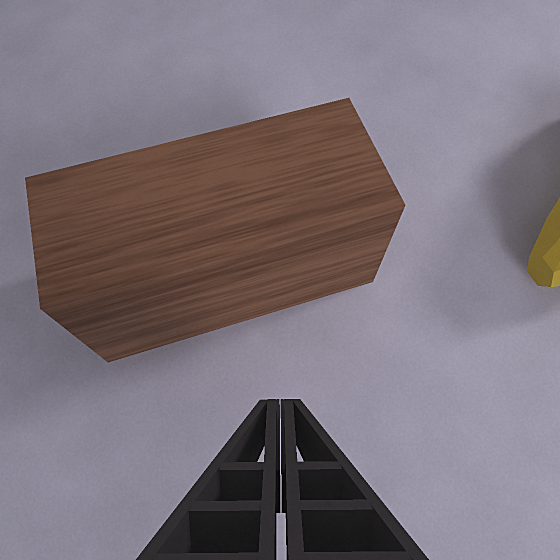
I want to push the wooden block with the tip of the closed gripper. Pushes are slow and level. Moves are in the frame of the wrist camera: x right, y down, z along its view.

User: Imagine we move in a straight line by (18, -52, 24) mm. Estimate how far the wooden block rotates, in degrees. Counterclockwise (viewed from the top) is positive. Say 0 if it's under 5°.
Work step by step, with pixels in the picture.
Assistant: The push goes from (280, 417) to (346, 203).
In the picture, it goes mostly up.
The center of mass is at (222, 236). Projected to the push's height, it's at (216, 209).
The push's line passes right of the center of mass.
Pushing up, right of the center of mass, turns it counterclockwise.
Answer: 16
